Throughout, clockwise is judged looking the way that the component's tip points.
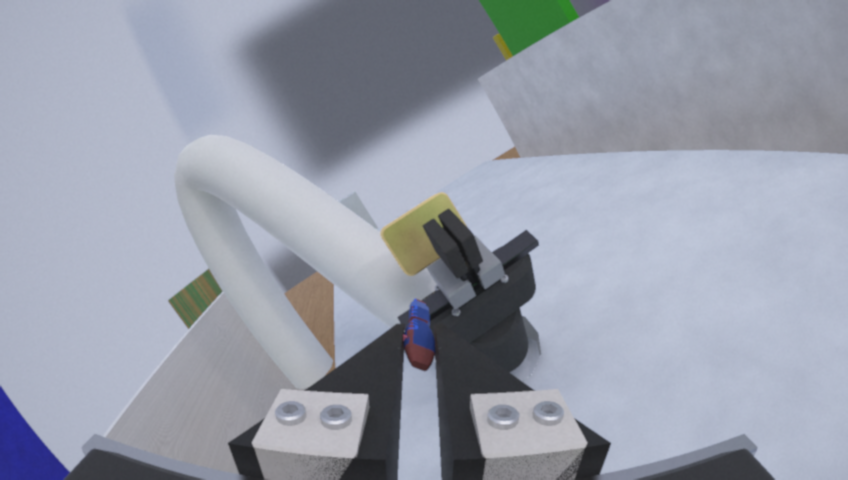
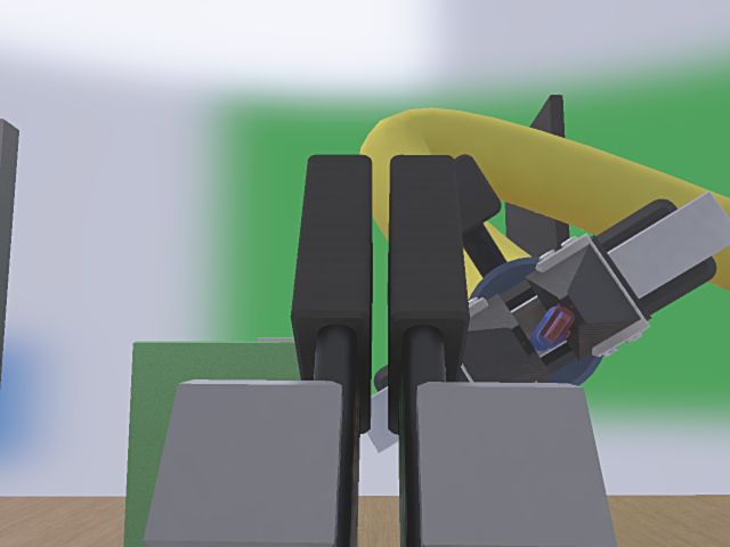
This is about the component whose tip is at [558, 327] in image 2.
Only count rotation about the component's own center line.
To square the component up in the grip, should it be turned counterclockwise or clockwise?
counterclockwise
